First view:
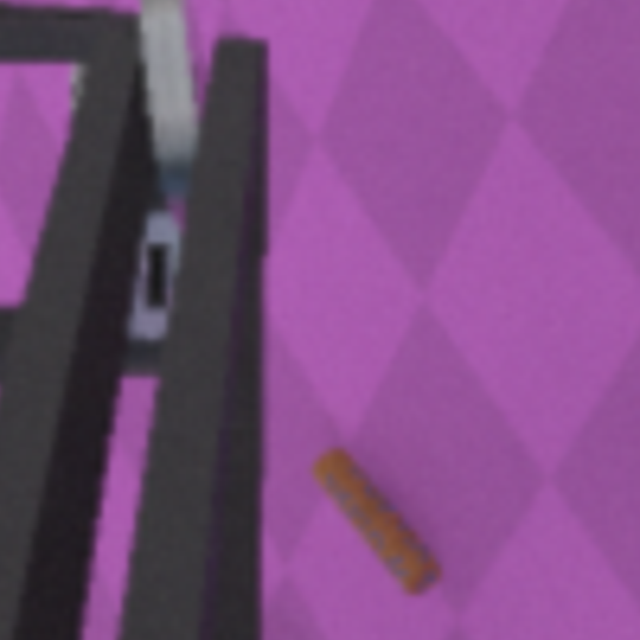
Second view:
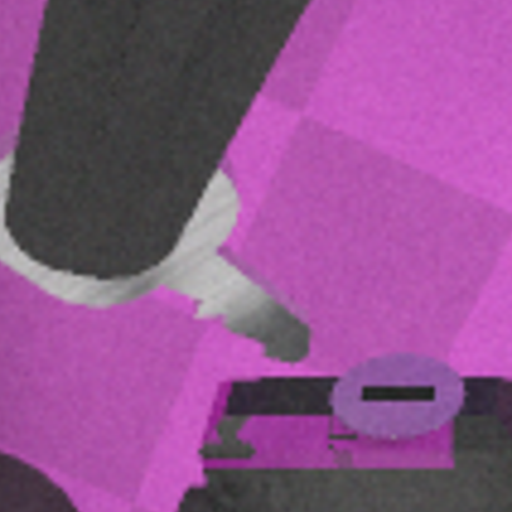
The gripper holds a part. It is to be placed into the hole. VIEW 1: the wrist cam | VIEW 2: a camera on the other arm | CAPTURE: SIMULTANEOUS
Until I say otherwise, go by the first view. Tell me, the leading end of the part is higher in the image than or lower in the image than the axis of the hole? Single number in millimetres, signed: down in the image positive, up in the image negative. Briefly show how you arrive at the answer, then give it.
Tip at [216, 184], hole at [157, 276]
Gap along the axis ≈ 1.6 mm
Pushed straight in, it lands at [212, 179]
Its miss has a component of 91.7 px up in the image
Scale that way ≈ 9.75 px/mm
Offset = 91.7 / 9.75 = 9.4 mm
Answer: -9.4
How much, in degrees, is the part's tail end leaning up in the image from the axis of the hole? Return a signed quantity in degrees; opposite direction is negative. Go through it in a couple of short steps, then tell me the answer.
Tip at [216, 184]
30 mm back along its center line: [180, 97]
If it were straight, that would be at [304, 285]
The difference has a component of 179.7 px up in the image
At about 12.19 px/mm, that's 179.7 / 12.19 = 14.7 mm
Its tail end leans asin(14.7 / 30) = 29° that way, so its tip points down in the image
Answer: 29
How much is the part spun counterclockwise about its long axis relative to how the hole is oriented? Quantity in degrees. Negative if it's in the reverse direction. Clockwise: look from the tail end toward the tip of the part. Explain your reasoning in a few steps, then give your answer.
Across its tip, its midline runs from [205, 185] to [227, 182]
Matched to the hole, that would run from [205, 183] to [227, 184]
So it's rolled about 10° counterclockwise
Answer: 10
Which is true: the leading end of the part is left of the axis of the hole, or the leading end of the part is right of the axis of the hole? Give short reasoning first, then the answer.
Tip at [216, 184], hole at [157, 276]
Gap along the axis ≈ 1.6 mm
Pushed straight in, it lands at [212, 179]
Its miss has a component of 59.1 px right
Scale that way ≈ 10.05 px/mm
Offset = 59.1 / 10.05 = 5.9 mm
Answer: right
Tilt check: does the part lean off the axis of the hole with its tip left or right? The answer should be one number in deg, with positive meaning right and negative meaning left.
16
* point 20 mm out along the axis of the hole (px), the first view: [203, 350]
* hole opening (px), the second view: [398, 394]
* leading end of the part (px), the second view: [299, 351]
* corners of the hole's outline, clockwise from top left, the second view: [362, 386], [435, 386], [433, 402], [360, 402]
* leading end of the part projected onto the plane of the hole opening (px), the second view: [301, 364]
